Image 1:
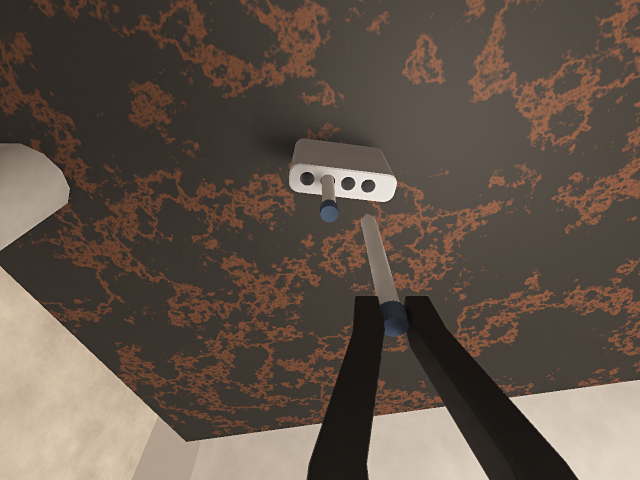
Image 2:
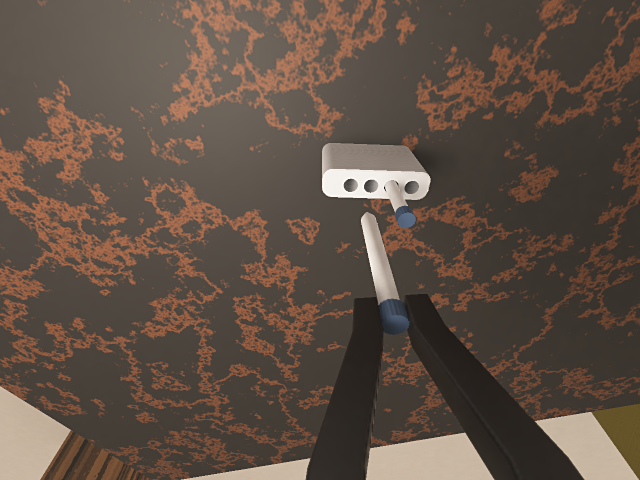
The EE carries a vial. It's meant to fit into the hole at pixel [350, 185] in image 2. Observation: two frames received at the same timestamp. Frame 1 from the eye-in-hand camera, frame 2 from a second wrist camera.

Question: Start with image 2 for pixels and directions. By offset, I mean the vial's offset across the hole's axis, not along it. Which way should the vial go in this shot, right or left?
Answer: It should go left.
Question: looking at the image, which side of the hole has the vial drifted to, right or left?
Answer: right
